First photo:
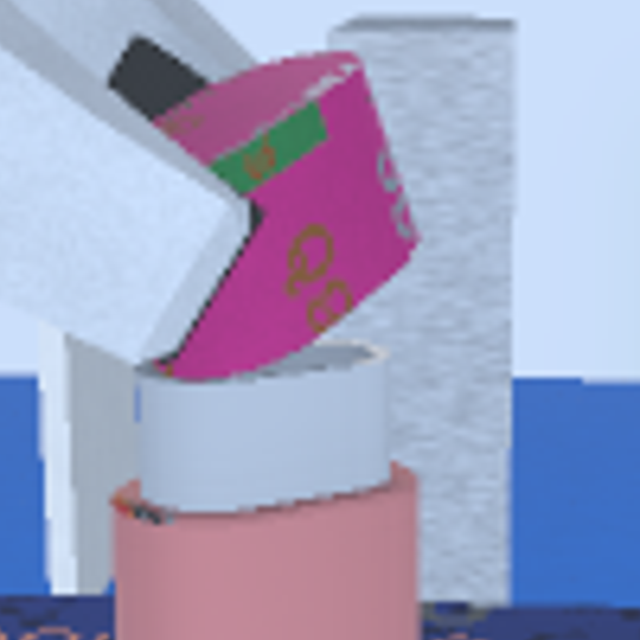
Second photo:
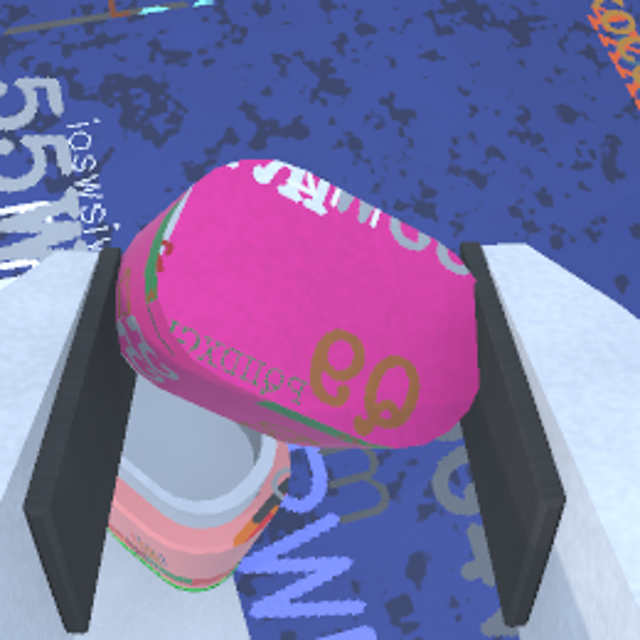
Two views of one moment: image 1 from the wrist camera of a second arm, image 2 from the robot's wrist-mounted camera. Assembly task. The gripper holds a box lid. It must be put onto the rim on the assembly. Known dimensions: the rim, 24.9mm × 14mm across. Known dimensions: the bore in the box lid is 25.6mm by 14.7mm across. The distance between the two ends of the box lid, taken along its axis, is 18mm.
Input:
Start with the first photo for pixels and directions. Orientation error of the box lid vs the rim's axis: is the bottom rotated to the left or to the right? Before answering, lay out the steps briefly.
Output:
Bottom at (289, 301)
10 mm back along its center line: (253, 200)
If it were straight, that would be at (287, 189)
The difference has a component of 35.1 px to the left
At about 11.57 px/mm, that's 35.1 / 11.57 = 3.0 mm
Its tail end leans asin(3.0 / 10) = 17° that way, so its bottom points to the right
=> right

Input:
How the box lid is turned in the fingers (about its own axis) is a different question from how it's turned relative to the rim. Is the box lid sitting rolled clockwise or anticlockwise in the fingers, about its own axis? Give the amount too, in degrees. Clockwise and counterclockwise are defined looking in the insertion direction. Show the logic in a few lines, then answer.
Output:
Across its bottom, its midline runs from (189, 381) to (379, 230)
Square in the fingers, that would run from (245, 375) to (327, 237)
So it's rolled about 23° clockwise
=> 23° clockwise

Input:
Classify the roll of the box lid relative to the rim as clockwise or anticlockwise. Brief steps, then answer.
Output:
Across its bottom, its midline runs from (189, 381) to (379, 230)
Matched to the rim, that would run from (155, 375) to (415, 233)
So it's rolled about 20° anticlockwise
=> anticlockwise

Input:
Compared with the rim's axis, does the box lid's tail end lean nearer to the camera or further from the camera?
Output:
nearer

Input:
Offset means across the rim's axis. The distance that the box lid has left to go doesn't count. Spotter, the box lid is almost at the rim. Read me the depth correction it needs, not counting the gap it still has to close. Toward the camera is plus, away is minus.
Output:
-10.2 mm

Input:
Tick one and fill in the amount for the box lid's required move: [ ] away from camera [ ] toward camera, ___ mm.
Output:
Away from camera, 10.2 mm
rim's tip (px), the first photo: (264, 359)
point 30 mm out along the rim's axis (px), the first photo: (259, 39)
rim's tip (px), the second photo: (160, 407)
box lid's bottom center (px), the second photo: (253, 330)
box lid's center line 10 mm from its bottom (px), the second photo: (295, 318)
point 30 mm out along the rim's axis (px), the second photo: (149, 295)
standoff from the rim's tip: 7.3 mm
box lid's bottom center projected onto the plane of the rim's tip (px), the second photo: (248, 354)
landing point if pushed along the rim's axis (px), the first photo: (290, 382)
